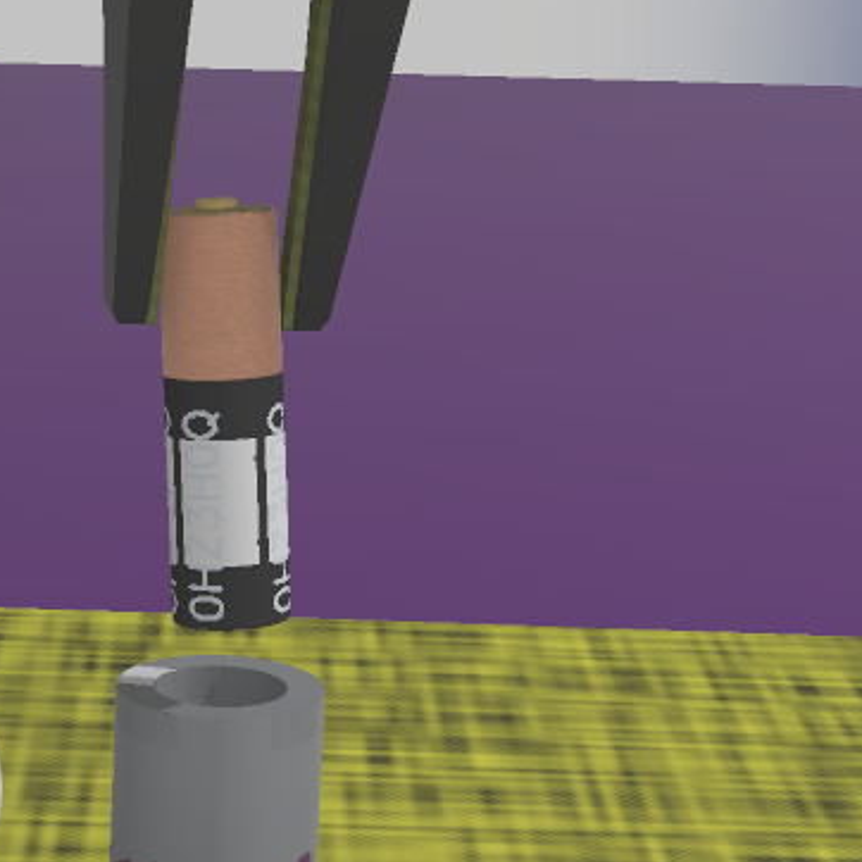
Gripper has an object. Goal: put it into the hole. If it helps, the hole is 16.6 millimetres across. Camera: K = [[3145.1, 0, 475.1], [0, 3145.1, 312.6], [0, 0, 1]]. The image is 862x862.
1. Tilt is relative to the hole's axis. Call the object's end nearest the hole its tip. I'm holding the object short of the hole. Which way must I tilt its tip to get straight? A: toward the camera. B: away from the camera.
B
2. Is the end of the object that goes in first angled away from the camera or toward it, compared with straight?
toward
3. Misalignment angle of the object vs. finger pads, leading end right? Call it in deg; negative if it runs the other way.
6
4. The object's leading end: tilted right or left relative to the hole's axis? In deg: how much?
Right, 5°
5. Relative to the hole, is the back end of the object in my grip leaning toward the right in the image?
No
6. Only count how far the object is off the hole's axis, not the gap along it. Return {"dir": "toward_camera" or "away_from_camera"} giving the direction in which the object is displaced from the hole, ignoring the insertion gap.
{"dir": "toward_camera"}
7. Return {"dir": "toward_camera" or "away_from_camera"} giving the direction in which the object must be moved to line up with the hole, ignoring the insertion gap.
{"dir": "away_from_camera"}
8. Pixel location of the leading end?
(232, 620)
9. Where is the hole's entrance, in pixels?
(220, 686)
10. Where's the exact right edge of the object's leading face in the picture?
(290, 617)
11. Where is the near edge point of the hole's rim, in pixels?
(219, 707)
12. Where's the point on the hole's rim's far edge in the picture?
(221, 665)
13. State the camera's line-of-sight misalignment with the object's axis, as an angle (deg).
78°
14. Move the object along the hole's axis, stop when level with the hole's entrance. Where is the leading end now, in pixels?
(228, 699)
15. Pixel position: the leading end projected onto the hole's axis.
(224, 608)
